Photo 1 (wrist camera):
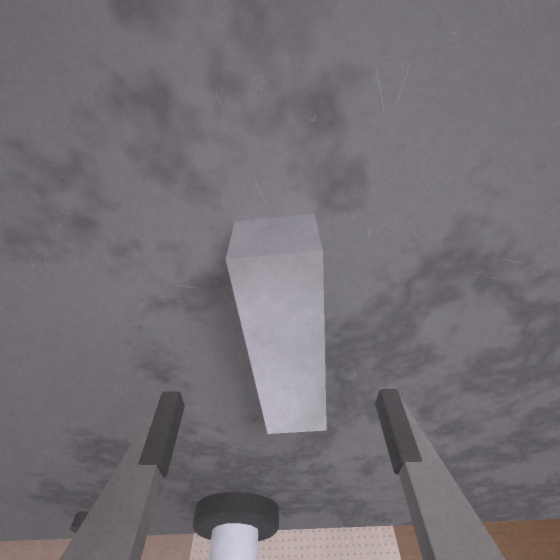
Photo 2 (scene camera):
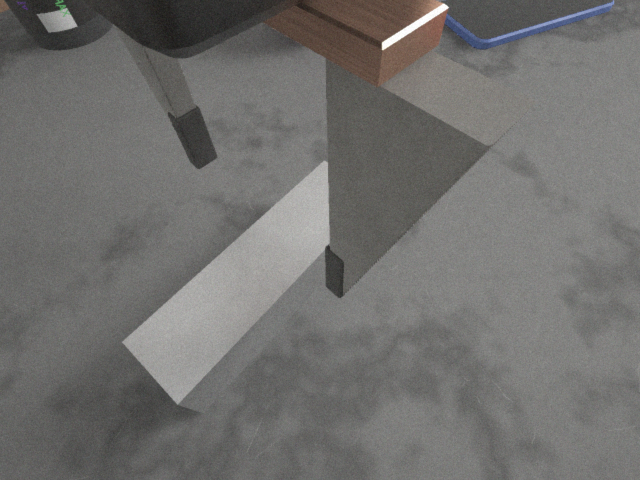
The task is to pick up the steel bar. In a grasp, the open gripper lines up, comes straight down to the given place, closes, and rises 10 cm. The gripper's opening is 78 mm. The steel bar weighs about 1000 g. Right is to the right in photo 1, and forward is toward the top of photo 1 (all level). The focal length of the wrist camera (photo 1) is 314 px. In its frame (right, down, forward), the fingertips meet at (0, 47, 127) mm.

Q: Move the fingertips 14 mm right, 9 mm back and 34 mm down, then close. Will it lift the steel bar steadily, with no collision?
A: Yes

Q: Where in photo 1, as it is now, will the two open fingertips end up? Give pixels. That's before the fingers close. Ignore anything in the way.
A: (229, 348) and (383, 347)

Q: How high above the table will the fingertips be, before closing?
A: 19 mm
